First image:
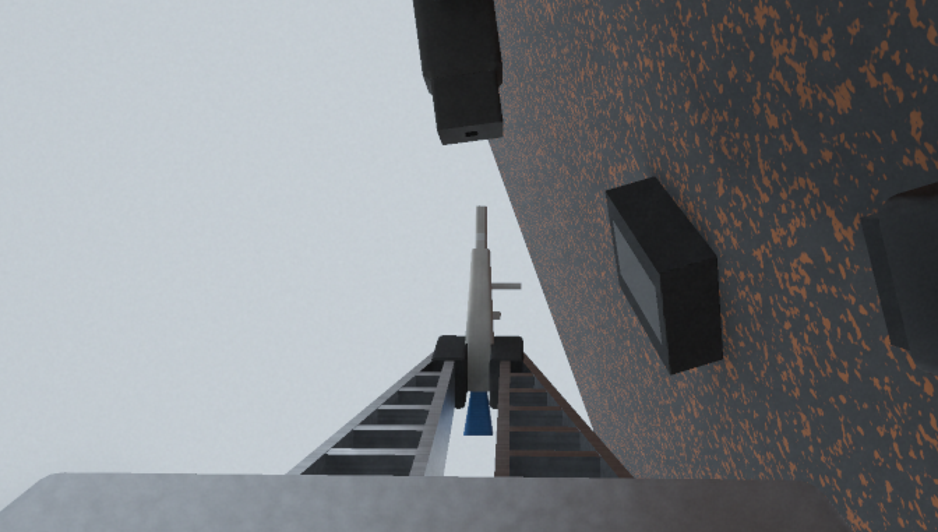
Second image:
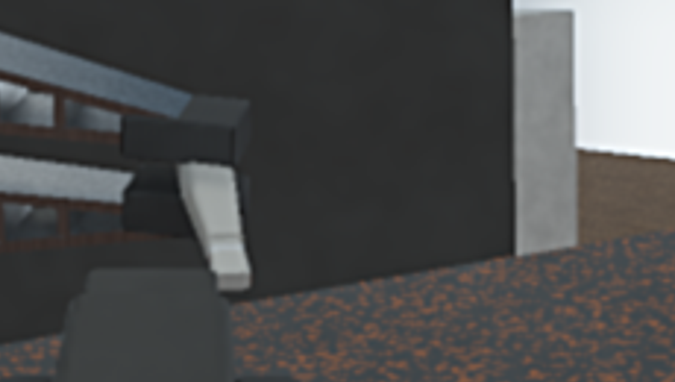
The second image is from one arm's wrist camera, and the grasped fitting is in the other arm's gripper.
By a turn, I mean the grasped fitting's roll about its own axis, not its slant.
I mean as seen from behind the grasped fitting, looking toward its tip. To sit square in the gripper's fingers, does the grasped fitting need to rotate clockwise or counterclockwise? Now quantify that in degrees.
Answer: 0 degrees
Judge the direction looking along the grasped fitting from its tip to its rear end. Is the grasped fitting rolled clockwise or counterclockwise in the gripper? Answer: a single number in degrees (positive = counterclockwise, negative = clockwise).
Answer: 0
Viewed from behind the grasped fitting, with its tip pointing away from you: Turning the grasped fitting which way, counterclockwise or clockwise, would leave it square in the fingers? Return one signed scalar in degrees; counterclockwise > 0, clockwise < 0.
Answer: 0
